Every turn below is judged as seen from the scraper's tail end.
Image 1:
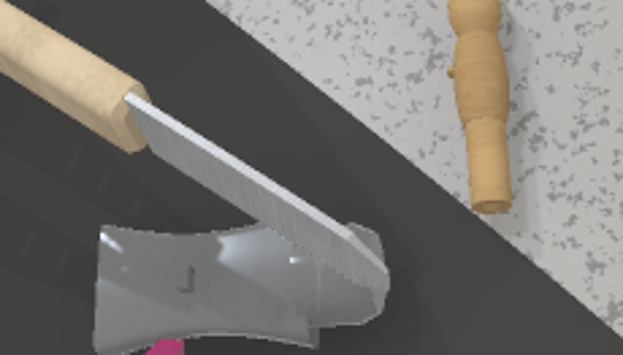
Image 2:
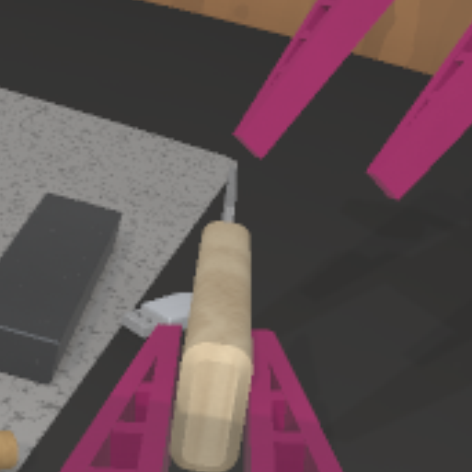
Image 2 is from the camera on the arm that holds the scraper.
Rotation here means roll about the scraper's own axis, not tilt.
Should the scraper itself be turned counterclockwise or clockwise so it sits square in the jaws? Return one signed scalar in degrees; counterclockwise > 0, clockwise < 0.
4.8
